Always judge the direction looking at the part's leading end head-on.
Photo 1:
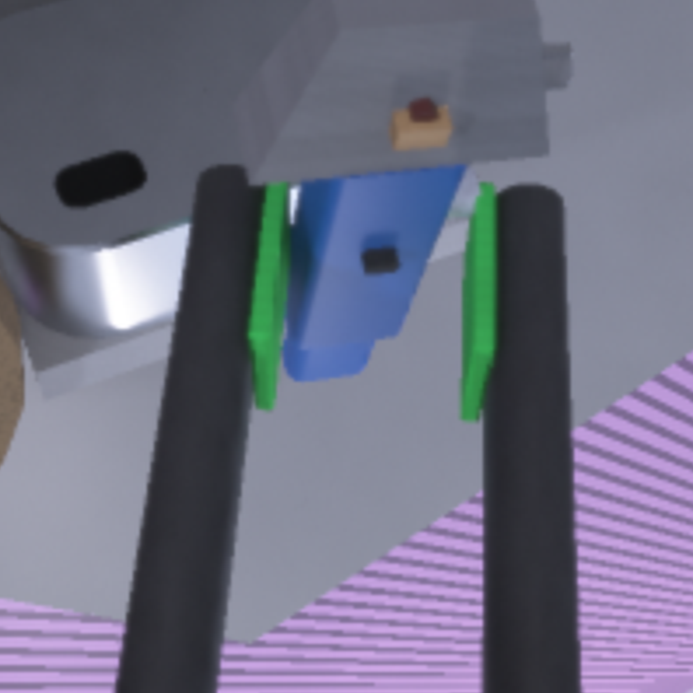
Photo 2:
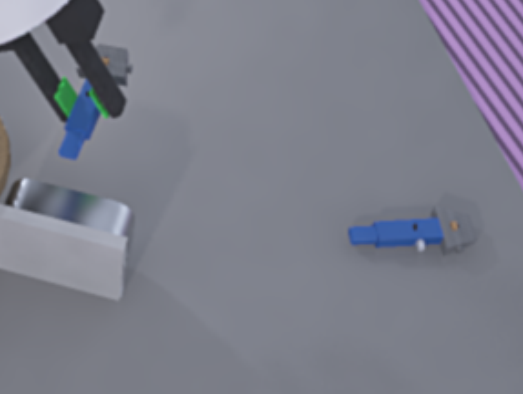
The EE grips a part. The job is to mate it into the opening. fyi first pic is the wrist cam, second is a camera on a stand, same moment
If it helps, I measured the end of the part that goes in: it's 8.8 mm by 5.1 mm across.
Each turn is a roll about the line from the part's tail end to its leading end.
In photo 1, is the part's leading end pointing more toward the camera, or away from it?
Away

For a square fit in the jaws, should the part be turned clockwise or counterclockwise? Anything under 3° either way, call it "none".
Counterclockwise
